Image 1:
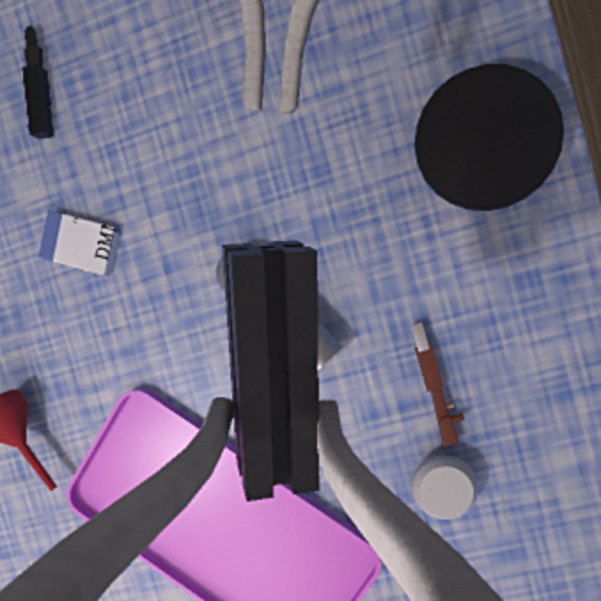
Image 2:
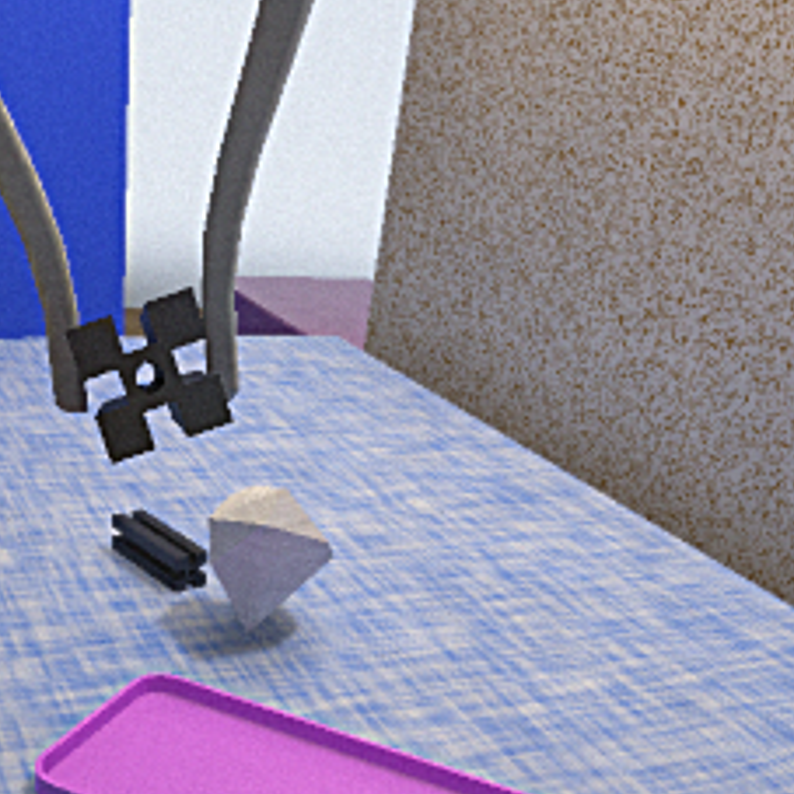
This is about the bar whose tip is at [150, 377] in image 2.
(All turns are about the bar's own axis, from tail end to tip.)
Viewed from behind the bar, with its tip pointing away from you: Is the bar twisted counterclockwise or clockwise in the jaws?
Clockwise
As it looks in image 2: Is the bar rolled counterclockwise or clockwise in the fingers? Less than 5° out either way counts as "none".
Counterclockwise
